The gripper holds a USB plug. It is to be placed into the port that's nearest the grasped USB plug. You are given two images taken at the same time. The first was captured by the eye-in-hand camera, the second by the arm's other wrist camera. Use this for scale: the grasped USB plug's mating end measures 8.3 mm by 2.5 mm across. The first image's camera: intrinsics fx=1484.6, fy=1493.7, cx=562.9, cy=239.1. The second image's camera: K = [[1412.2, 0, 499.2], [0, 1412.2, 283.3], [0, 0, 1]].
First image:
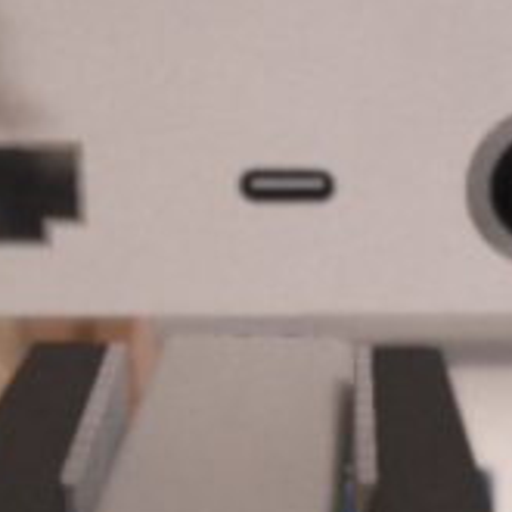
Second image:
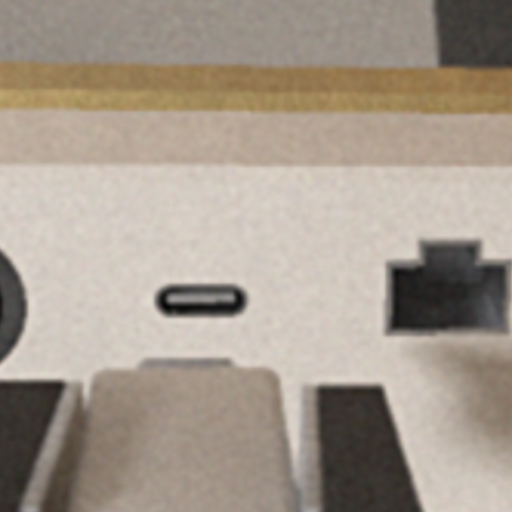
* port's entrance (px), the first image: (287,185)
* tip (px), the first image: (270,335)
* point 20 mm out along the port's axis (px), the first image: (274,257)
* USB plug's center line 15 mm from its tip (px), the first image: (248,422)
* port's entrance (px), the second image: (201,300)
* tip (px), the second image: (186,370)
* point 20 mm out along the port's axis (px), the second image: (193,375)
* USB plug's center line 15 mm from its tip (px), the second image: (186,445)
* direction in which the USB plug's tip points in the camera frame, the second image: [-0.20, -0.31, 0.93]
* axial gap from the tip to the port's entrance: 28 mm
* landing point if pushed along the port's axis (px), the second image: (198,266)
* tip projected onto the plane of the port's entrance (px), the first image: (289,222)
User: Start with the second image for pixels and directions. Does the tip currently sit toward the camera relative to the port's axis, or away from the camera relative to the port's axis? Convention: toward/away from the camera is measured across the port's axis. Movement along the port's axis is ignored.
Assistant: toward
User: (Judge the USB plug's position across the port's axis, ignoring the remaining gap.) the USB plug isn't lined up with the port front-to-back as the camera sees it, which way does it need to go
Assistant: back, away from the camera
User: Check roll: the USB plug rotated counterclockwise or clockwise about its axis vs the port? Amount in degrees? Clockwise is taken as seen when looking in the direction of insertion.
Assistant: 1.7 degrees clockwise
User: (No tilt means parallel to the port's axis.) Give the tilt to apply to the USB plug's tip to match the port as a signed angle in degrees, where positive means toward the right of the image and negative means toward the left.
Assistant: +2.1°
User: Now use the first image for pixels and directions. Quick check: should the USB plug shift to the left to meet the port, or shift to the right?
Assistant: It should shift to the left.
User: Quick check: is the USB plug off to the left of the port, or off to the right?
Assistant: It's off to the right.
